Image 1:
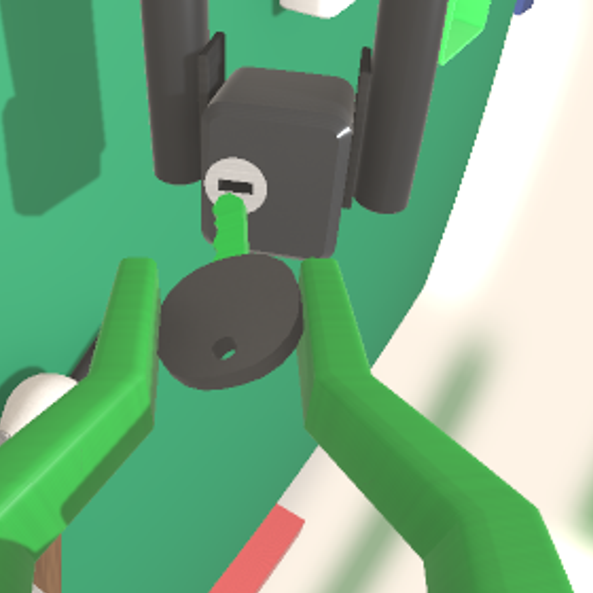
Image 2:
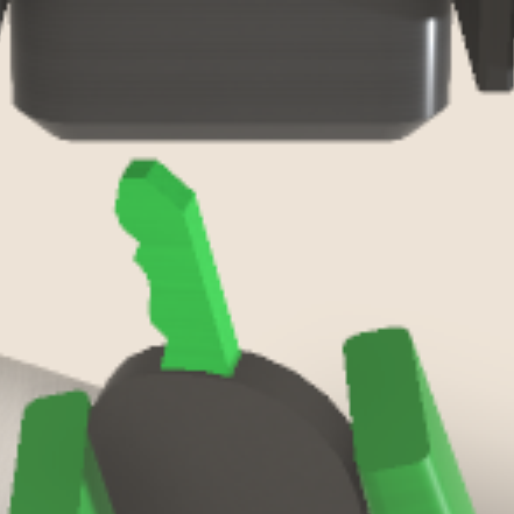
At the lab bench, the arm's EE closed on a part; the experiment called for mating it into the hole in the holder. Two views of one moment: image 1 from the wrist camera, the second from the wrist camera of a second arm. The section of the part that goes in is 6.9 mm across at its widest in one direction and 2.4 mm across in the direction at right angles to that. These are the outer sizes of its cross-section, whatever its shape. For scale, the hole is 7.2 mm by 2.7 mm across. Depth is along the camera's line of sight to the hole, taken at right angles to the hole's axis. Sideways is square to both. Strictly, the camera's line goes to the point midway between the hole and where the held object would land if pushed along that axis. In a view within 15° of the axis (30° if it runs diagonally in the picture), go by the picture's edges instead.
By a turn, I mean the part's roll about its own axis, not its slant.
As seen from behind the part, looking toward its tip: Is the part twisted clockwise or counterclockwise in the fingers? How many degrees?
Counterclockwise, 22°
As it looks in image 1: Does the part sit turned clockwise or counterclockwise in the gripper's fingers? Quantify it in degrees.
Counterclockwise, 22°
